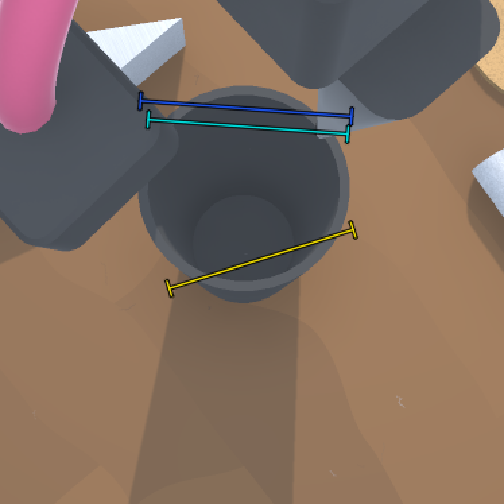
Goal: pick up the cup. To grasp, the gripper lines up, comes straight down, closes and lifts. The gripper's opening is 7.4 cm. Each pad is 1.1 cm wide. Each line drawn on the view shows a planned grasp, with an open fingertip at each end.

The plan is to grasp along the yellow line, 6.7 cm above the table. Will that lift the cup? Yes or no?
Yes
